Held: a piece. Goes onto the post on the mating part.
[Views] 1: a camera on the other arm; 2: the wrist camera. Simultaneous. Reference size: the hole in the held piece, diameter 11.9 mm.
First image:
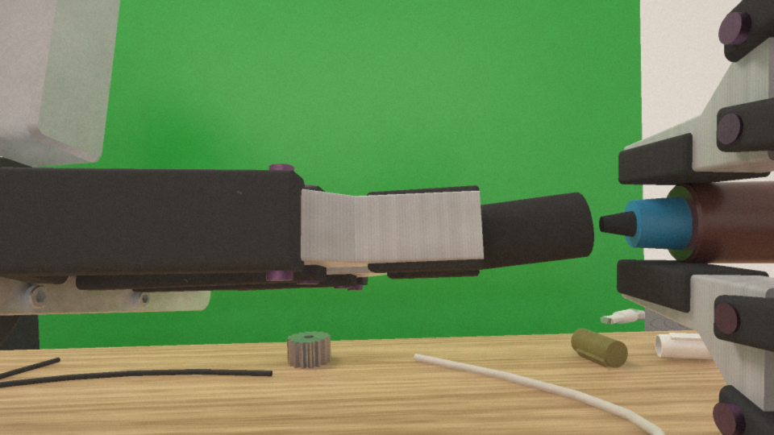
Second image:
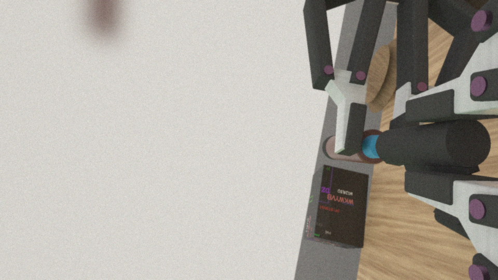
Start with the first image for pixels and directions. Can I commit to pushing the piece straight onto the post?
No. Swing the piece's back end 6.8° up in the image and 2.5° away from the camera, pivoting on its leading end. Then push it straight on.
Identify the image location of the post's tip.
(601, 224)
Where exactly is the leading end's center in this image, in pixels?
(582, 224)
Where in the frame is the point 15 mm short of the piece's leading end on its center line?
(513, 233)
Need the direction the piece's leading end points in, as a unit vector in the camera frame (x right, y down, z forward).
[0.99, -0.13, -0.09]
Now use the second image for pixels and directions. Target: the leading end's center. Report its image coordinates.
(391, 146)
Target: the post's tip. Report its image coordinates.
(387, 146)
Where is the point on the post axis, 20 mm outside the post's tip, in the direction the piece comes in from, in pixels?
(411, 145)
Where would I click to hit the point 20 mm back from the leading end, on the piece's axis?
(423, 144)
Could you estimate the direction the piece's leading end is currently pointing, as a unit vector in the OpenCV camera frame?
[-0.10, 0.05, 0.99]
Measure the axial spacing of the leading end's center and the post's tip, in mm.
4
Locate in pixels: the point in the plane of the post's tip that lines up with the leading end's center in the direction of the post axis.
(387, 146)
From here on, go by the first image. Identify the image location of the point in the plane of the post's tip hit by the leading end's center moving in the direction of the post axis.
(601, 223)
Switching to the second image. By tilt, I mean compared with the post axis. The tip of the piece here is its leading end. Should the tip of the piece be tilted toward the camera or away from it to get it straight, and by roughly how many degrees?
Away from the camera, 7.2°
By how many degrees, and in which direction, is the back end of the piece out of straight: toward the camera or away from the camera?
7.2°, away from the camera
